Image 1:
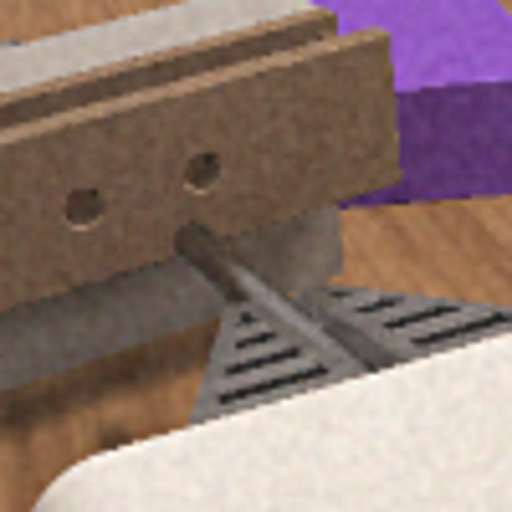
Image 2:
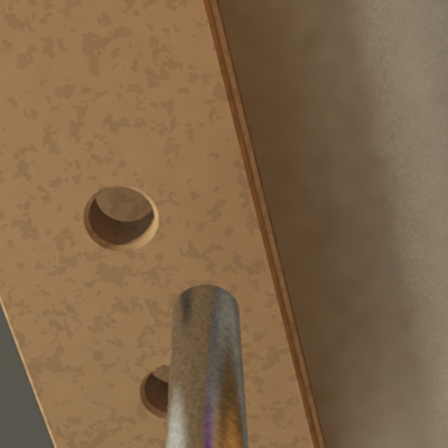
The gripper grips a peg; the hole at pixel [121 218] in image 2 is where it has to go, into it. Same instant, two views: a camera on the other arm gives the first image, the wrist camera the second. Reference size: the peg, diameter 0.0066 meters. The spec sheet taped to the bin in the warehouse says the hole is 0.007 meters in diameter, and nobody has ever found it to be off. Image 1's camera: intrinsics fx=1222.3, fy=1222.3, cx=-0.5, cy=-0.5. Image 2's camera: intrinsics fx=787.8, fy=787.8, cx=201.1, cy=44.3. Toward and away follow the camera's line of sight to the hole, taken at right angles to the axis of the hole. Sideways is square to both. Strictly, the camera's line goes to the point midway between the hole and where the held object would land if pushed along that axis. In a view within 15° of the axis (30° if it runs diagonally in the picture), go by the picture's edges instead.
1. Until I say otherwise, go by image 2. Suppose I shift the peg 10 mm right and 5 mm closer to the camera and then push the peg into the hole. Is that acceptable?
No. That move goes the wrong way. Tilt the peg's back end 2° closer to the camera, pivoting on its tip. Shift the peg 10 mm left and 5 mm closer to the camera. Then guide it straight in.
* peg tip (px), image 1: (190, 238)
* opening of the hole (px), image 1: (203, 172)
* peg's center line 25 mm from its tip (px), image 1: (262, 302)
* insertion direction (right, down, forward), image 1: [-0.33, -0.20, 0.92]
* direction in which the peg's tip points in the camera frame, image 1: [-0.29, -0.21, 0.93]
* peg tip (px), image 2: (205, 312)
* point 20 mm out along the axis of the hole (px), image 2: (96, 345)
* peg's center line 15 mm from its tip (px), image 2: (206, 435)
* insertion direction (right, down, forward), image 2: [0.01, -0.31, 0.95]
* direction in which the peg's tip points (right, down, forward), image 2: [0.00, -0.35, 0.94]
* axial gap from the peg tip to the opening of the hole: 8 mm
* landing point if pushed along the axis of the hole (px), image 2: (205, 266)
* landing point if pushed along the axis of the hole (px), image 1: (169, 222)
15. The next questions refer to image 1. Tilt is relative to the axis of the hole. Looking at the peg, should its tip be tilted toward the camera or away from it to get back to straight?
toward
